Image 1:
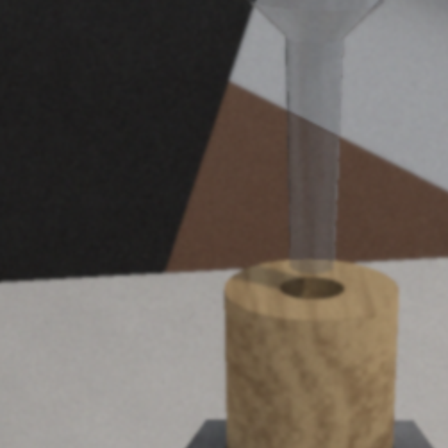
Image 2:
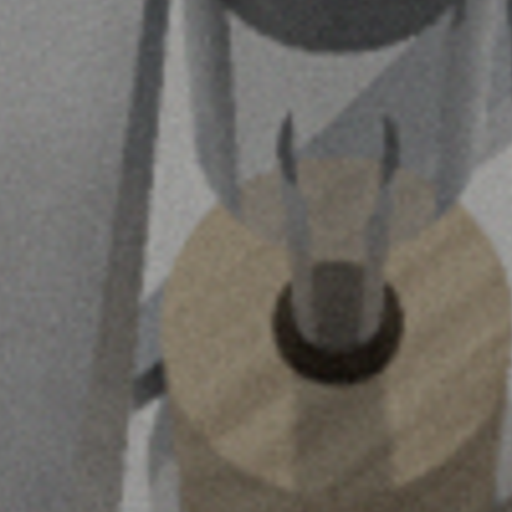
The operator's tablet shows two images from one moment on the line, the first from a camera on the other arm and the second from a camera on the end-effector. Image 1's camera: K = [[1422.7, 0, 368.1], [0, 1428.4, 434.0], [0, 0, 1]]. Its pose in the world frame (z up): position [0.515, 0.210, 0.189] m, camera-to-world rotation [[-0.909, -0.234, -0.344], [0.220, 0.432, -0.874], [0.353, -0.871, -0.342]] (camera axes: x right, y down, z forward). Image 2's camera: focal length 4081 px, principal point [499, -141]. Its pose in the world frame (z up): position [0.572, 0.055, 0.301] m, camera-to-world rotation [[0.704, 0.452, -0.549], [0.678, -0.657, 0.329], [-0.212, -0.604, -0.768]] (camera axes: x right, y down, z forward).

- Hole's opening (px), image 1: [311, 288]
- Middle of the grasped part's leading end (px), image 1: [312, 266]
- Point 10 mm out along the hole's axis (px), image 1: [313, 175]
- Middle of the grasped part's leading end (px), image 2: [338, 308]
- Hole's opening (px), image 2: [338, 323]
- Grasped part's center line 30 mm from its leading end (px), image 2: [338, 43]
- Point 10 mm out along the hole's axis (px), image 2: [338, 246]
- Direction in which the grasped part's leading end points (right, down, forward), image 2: [-0.04, 0.42, 0.91]
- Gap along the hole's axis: 2.0 mm
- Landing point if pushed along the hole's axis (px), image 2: [338, 323]
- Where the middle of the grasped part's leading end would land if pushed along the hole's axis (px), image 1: [311, 288]

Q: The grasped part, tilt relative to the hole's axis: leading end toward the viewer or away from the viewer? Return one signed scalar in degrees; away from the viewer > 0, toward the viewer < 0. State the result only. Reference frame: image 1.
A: 0

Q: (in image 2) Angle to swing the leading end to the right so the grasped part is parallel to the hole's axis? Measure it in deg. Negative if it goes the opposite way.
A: 0
